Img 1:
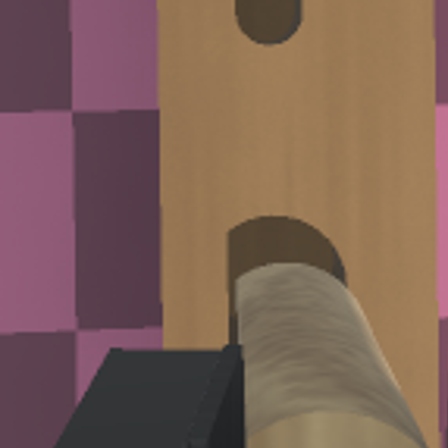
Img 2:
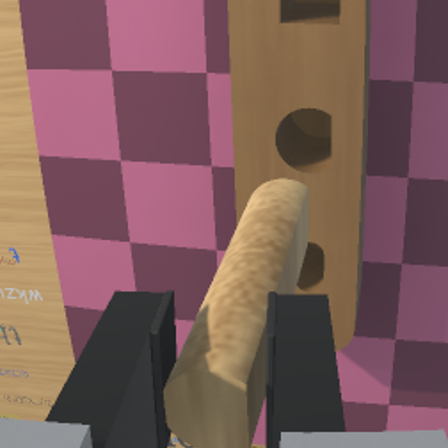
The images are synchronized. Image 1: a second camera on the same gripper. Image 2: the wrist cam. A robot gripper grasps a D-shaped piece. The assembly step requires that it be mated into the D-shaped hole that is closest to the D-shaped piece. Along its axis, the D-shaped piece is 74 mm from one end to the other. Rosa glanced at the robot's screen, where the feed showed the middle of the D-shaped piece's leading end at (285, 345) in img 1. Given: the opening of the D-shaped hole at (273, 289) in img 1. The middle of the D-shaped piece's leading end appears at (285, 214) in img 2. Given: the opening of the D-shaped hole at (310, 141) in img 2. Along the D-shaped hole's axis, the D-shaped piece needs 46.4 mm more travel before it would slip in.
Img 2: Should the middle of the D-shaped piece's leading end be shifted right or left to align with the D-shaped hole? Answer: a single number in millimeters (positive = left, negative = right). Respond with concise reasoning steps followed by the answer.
Tip at (285, 214), D-shaped hole at (310, 141)
Gap along the axis ≈ 46.4 mm
Pushed straight in, it lands at (310, 143)
Its miss has a component of 1.0 px right
Scale that way ≈ 3.25 px/mm
Offset = 1.0 / 3.25 = 0.3 mm
Final answer: 0.3
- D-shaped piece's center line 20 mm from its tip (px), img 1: (293, 383)
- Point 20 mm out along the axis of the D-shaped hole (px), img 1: (278, 313)
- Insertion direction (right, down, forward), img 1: [-0.13, -0.02, 0.99]
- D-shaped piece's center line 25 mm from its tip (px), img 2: (267, 266)
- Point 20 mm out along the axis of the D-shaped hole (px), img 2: (300, 168)
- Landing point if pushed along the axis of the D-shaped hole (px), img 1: (272, 283)
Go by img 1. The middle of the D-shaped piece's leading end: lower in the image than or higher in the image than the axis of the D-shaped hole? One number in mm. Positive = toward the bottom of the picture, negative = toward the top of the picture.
-0.9
